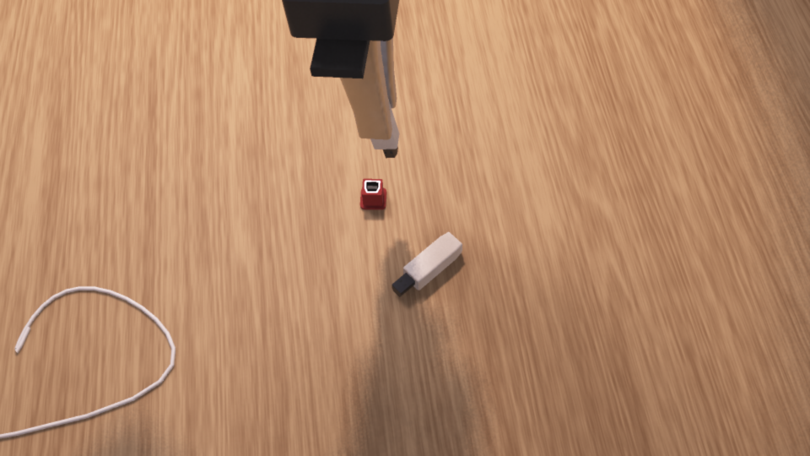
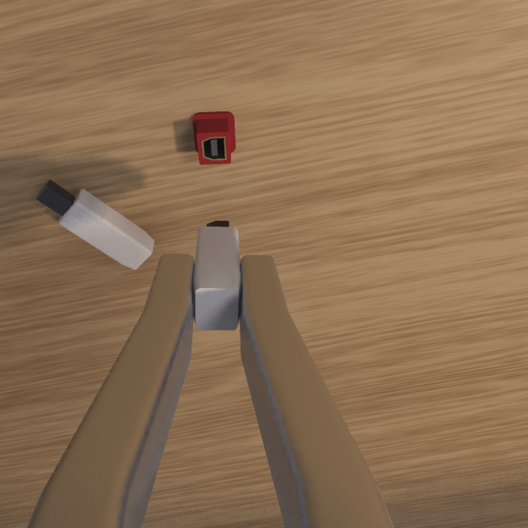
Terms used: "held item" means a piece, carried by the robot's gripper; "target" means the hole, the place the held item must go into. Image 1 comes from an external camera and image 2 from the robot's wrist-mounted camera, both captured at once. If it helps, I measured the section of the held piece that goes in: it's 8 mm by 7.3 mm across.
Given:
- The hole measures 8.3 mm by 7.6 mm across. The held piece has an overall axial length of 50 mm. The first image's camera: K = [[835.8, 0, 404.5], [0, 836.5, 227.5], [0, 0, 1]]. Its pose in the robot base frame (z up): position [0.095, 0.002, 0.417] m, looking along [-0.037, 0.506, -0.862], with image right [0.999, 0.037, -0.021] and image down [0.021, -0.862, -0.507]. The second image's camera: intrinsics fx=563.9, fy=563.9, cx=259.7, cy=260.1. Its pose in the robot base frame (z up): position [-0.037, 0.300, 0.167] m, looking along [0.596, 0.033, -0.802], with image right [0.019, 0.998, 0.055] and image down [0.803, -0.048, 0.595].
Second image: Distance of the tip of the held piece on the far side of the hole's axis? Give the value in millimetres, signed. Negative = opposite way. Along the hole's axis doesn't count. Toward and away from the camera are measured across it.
13.1
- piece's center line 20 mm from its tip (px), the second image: (217,258)
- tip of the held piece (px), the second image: (217,231)
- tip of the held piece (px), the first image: (391,153)
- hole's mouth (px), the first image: (372,186)

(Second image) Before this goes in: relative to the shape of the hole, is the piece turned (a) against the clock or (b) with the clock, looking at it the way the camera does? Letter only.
b

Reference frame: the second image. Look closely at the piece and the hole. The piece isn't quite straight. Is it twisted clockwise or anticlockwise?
clockwise
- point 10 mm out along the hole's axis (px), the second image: (213,160)
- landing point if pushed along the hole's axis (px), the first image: (393,186)
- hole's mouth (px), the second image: (214,148)
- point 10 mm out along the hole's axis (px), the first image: (371,177)
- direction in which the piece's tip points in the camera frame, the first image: [0.19, 0.51, 0.84]

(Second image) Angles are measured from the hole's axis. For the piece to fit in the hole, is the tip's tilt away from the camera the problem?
Yes
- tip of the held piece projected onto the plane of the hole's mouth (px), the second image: (218,180)
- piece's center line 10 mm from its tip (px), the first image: (387,143)
